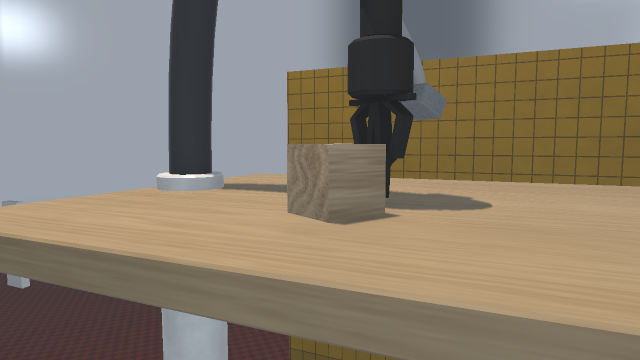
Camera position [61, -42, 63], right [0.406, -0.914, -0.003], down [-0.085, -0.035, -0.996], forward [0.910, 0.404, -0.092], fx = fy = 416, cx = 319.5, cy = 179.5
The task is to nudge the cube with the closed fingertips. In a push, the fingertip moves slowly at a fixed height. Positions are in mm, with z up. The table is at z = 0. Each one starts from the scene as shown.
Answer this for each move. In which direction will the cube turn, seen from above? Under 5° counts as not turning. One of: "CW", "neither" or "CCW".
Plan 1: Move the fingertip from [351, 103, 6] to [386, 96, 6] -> neither
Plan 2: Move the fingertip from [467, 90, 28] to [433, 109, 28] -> CCW
